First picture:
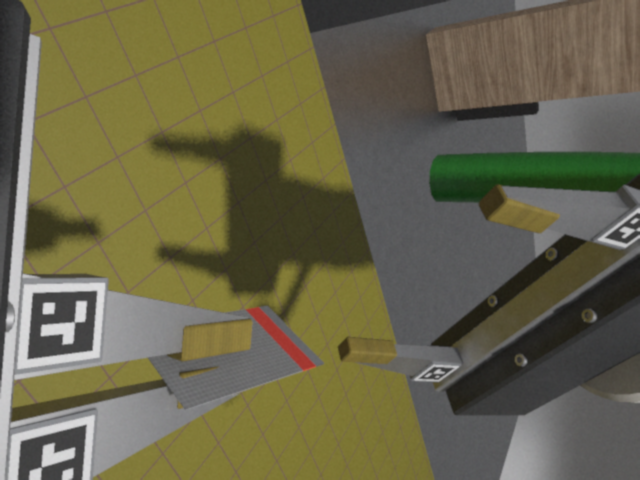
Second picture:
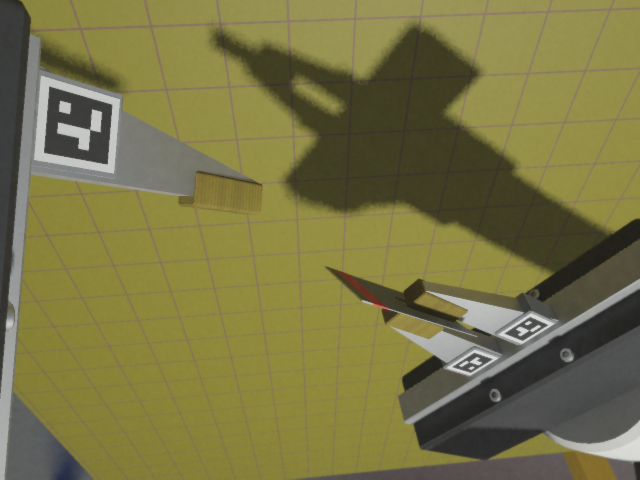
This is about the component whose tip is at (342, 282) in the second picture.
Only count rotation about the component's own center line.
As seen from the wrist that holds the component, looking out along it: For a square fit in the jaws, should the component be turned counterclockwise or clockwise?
counterclockwise
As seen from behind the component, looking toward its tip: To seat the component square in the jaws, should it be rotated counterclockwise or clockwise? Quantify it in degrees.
30 degrees counterclockwise
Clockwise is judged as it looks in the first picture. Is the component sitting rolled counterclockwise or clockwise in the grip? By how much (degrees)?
30 degrees clockwise
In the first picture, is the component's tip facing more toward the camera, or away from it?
away
